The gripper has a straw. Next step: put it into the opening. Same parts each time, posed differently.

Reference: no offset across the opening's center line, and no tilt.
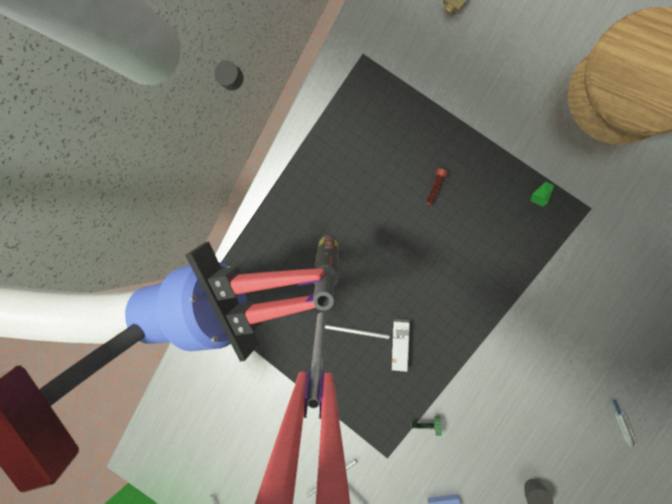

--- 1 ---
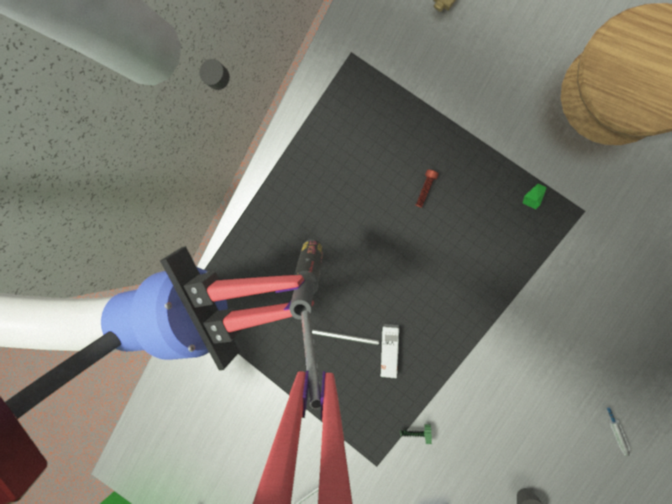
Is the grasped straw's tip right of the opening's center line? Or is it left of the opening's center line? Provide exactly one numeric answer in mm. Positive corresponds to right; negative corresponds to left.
3
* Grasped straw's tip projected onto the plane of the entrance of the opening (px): [306, 307]
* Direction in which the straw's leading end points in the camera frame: [-0.12, -0.35, 0.93]
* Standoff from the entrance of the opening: 8 mm

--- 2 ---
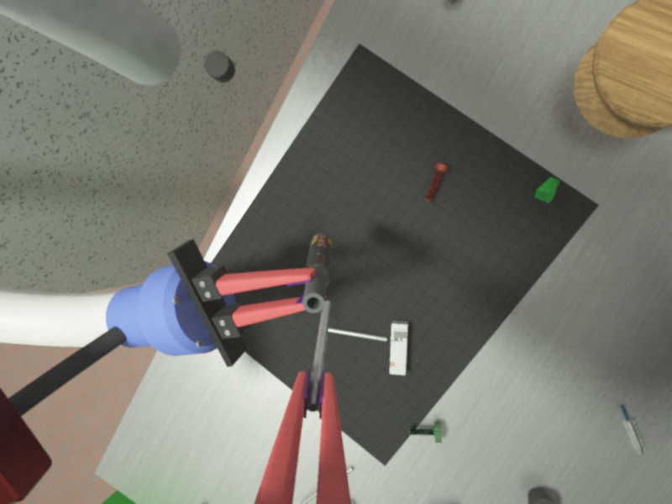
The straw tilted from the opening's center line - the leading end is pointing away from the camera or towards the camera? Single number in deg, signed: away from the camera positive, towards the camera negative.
-8
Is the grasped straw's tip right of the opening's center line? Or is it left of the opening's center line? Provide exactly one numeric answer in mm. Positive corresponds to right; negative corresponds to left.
8
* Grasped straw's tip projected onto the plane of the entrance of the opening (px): [327, 302]
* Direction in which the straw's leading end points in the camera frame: [0.06, -0.45, 0.89]
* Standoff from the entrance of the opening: 2 mm

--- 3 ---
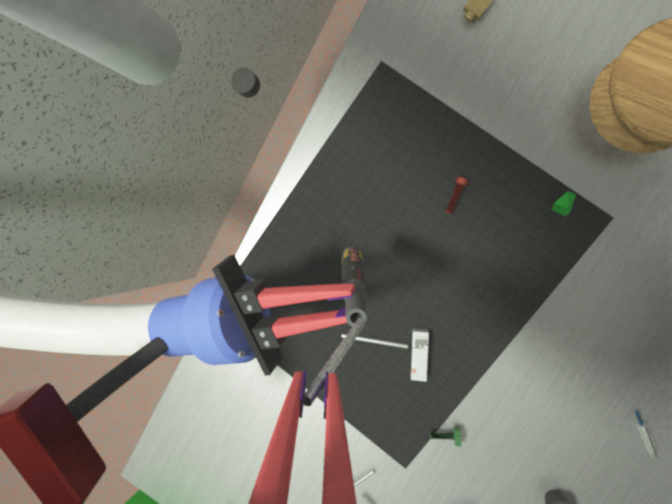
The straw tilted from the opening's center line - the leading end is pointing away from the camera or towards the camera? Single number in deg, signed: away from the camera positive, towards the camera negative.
3
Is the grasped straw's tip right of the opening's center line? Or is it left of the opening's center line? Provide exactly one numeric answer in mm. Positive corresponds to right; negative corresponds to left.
3
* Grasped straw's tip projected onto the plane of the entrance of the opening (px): [360, 308]
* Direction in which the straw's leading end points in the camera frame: [0.35, -0.28, 0.89]
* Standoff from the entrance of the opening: 16 mm

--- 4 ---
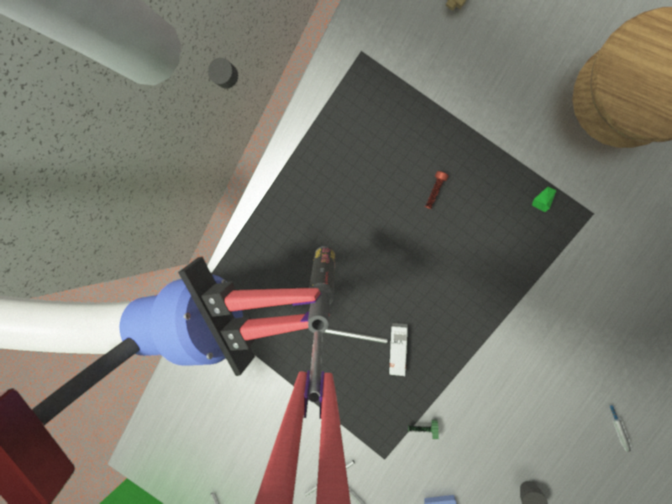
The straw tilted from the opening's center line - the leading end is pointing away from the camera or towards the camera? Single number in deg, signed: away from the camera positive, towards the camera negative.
14
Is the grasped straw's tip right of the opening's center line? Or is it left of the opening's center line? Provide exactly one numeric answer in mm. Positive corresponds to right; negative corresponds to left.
1
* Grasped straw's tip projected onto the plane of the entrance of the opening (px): [319, 323]
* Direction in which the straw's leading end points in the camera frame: [-0.02, -0.15, 0.99]
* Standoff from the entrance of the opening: 11 mm

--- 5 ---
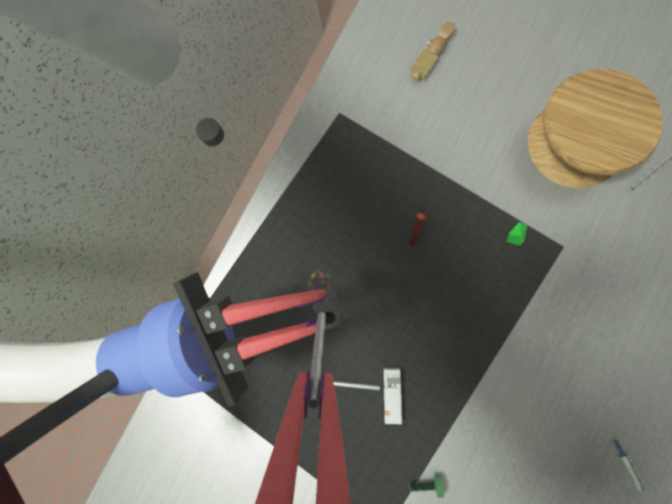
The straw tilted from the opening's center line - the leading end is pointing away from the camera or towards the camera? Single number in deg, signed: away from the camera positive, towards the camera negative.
-10
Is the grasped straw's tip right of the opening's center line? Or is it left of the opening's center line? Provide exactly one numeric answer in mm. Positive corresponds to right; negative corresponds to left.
-4
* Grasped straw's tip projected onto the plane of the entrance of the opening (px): [321, 315]
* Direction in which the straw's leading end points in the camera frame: [0.01, -0.33, 0.94]
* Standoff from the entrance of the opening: 3 mm

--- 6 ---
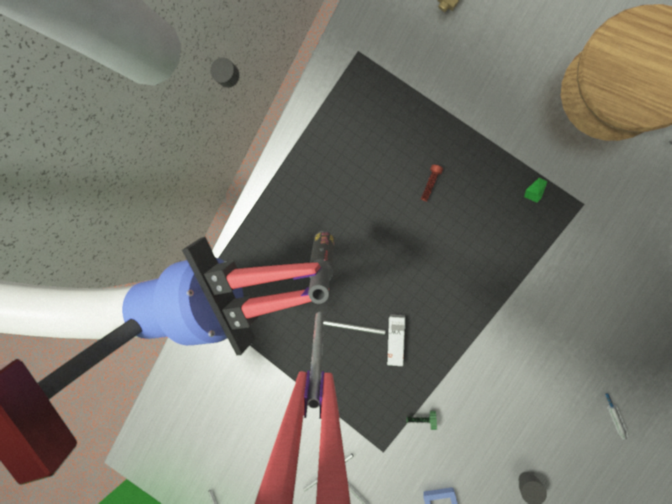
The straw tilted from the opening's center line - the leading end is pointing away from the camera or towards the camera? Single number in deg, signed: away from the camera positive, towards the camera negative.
0
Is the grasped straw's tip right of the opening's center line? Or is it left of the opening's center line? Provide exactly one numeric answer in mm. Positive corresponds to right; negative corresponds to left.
2
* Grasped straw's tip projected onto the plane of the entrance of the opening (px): [321, 297]
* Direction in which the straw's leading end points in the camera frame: [0.00, -0.34, 0.94]
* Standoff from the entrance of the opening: 23 mm

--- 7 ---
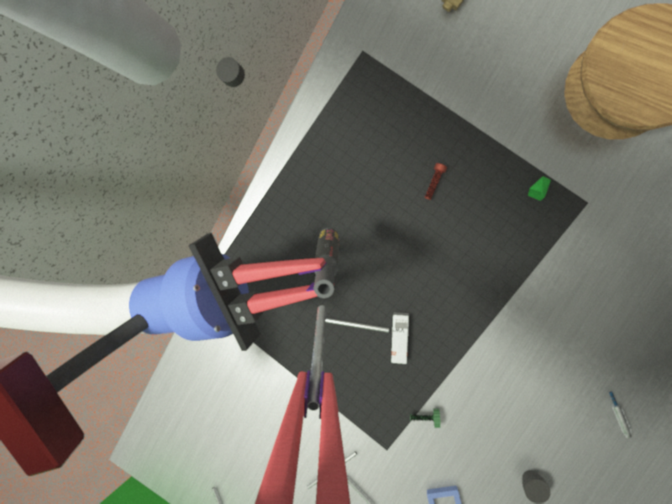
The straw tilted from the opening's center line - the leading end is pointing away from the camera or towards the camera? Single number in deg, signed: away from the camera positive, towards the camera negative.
-5
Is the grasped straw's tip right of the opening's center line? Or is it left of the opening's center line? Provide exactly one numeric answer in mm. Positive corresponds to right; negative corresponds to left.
0
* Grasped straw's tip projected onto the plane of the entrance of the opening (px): [324, 289]
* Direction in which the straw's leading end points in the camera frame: [0.02, -0.40, 0.91]
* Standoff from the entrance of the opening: 27 mm
